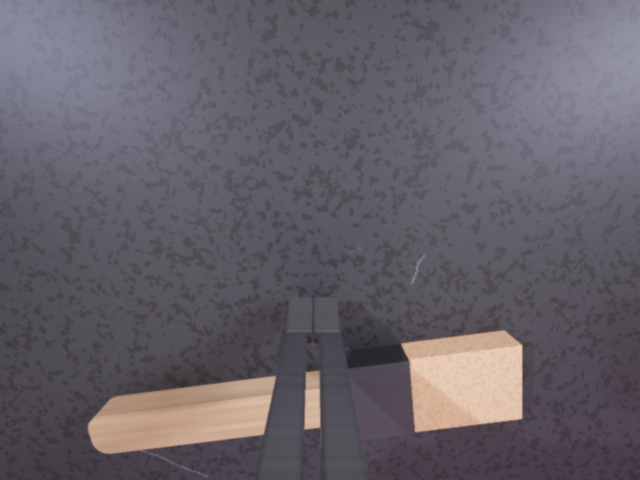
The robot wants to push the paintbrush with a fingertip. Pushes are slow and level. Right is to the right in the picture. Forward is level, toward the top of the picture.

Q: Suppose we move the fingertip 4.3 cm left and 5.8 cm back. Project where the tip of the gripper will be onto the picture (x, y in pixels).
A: (213, 430)

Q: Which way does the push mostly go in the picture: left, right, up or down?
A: down

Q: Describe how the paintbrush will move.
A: It slides, and turns counterclockwise by about 15° (seen from above).

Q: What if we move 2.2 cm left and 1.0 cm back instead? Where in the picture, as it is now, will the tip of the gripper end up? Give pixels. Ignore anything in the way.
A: (258, 327)

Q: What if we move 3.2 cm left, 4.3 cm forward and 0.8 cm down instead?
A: (230, 191)

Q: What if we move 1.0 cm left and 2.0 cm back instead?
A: (289, 349)
